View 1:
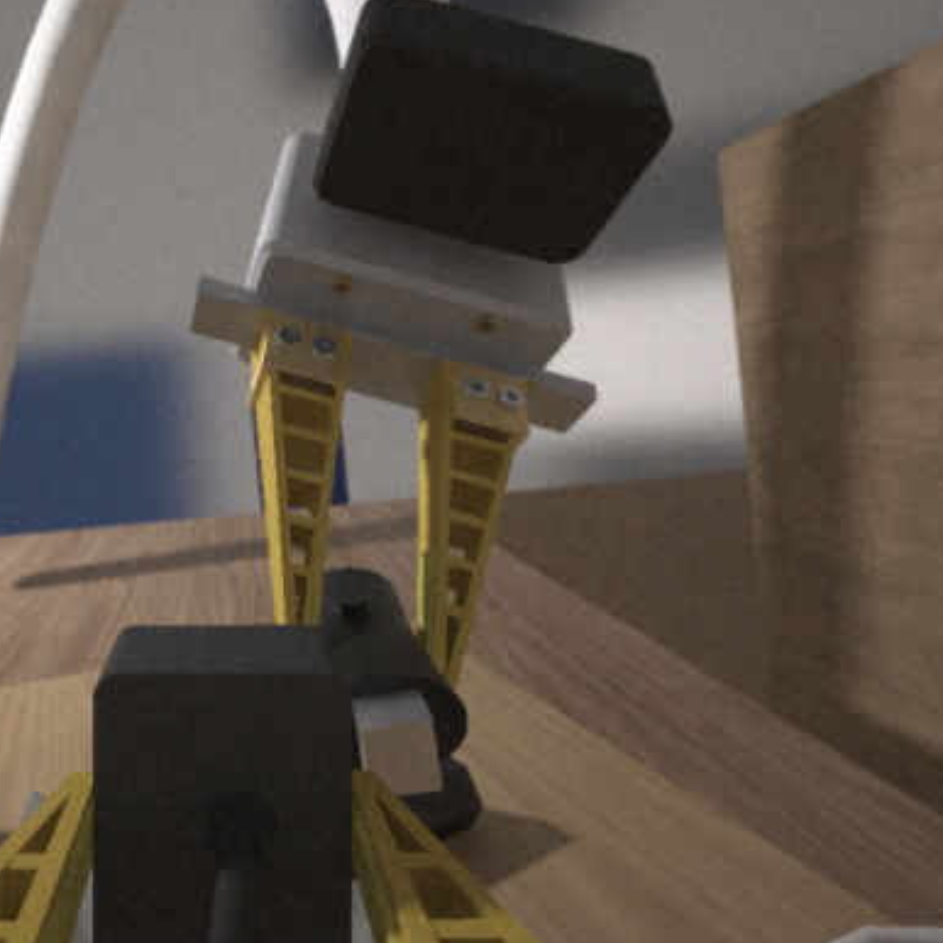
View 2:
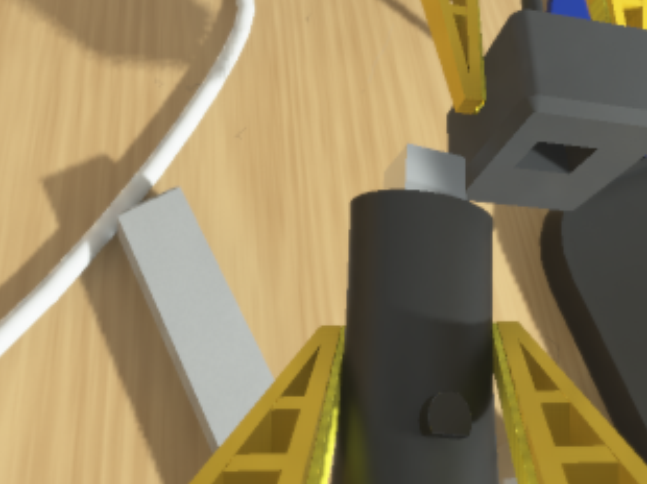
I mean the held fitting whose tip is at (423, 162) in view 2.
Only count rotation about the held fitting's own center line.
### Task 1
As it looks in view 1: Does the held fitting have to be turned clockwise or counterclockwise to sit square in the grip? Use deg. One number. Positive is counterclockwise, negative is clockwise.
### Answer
-24
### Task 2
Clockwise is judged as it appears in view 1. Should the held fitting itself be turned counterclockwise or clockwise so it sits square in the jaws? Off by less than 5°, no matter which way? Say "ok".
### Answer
Clockwise
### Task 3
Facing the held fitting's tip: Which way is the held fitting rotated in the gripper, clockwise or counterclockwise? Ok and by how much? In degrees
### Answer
Counterclockwise, 24°
